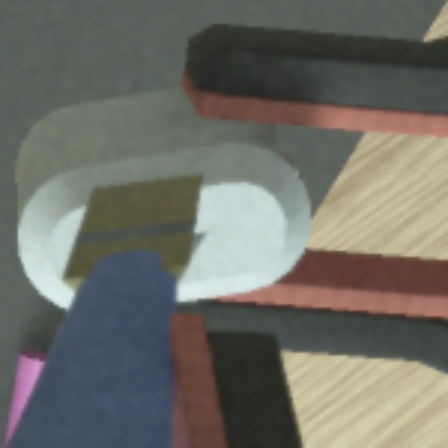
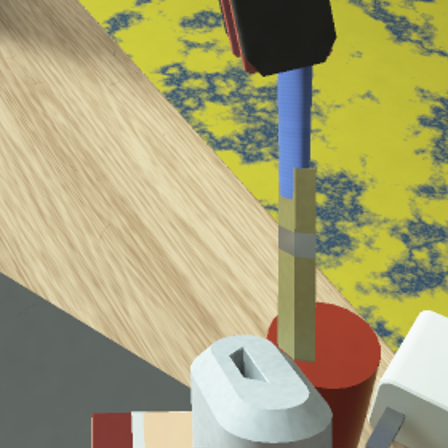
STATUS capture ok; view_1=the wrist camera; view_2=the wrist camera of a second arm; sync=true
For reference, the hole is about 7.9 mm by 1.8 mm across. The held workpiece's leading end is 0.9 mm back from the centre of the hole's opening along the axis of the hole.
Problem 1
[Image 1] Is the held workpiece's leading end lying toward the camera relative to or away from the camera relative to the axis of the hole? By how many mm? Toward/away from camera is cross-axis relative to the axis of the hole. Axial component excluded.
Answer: Toward, 4.6 mm
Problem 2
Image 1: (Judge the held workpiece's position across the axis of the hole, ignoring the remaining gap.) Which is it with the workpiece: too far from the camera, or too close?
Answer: Too close to the camera, 4.6 mm.
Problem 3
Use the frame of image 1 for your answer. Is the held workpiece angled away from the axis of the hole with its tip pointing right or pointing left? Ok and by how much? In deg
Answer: Right, 8°
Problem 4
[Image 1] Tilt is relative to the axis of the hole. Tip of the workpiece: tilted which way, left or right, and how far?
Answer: 8° to the right
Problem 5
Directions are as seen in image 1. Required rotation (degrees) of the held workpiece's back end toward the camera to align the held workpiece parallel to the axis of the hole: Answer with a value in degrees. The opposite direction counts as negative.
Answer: -4
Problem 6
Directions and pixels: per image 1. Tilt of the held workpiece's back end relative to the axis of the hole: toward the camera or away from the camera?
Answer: Toward
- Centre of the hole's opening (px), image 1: (151, 253)
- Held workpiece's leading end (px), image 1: (150, 191)
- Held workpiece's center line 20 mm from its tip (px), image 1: (124, 296)
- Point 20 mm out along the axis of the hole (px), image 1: (179, 380)
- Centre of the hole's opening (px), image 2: (246, 364)
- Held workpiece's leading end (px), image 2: (293, 352)
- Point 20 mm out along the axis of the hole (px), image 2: (243, 164)
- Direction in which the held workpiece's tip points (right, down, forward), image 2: [0.01, 0.99, 0.11]
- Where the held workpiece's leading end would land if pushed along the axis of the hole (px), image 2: (293, 361)
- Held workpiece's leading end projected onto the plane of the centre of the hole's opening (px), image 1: (149, 187)
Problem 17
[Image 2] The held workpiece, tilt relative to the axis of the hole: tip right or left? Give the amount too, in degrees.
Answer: 0°
